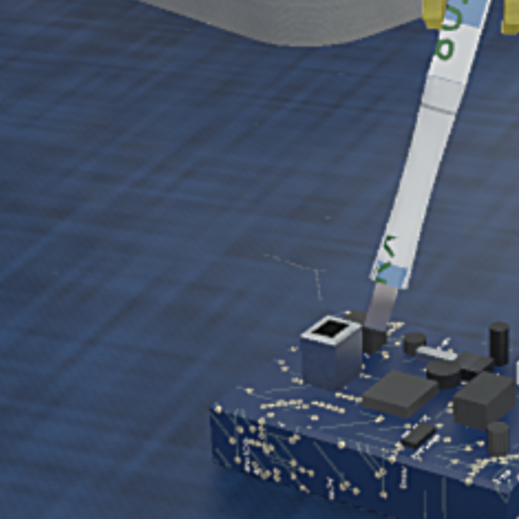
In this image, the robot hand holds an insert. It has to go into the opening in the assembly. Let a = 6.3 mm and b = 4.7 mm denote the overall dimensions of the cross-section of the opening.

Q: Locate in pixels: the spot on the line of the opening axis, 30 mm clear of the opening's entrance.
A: (325, 173)
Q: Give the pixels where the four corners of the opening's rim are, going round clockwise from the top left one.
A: (310, 332), (329, 318), (351, 324), (332, 338)
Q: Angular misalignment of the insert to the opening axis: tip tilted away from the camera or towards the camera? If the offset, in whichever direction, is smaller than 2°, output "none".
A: towards
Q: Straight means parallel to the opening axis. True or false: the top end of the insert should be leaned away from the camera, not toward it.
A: False
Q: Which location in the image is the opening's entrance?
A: (330, 328)
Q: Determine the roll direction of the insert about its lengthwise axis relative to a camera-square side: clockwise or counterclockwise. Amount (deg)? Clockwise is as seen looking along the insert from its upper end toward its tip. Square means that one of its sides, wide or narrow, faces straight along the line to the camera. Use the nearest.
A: Hard to tell from this view: somewhere between 20° clockwise and 14° counterclockwise. A closer look or another angle would help.
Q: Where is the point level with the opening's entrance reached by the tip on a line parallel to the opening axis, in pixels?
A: (375, 332)
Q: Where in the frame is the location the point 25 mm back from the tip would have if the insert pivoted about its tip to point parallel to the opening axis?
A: (372, 196)
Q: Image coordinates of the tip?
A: (375, 326)
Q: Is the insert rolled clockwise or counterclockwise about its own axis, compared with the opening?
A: counterclockwise
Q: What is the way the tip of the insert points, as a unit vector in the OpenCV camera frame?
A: [-0.26, 0.93, 0.27]
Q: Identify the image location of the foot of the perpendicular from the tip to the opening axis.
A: (330, 322)
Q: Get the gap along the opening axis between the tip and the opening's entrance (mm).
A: 1.3
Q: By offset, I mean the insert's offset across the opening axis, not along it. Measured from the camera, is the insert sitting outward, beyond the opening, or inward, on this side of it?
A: Inward
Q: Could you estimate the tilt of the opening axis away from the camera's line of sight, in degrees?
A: 63
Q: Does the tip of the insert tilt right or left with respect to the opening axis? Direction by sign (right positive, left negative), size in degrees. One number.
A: -17
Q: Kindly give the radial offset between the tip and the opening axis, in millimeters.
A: 8.3
